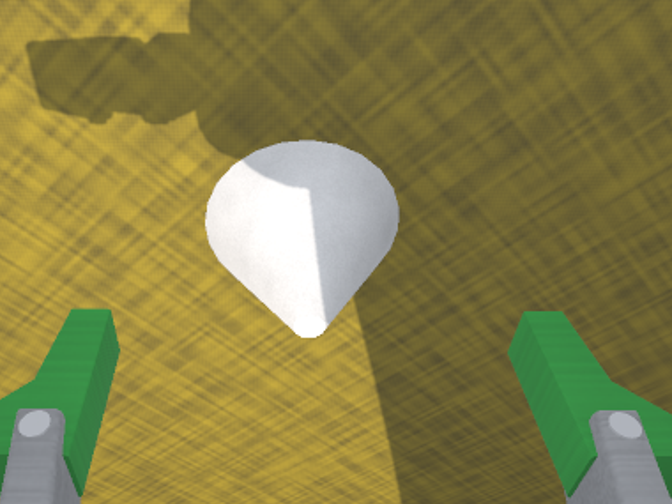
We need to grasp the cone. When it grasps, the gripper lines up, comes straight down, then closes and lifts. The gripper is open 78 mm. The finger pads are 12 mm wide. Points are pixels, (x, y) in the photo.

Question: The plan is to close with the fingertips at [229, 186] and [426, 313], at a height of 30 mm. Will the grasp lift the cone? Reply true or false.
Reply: false
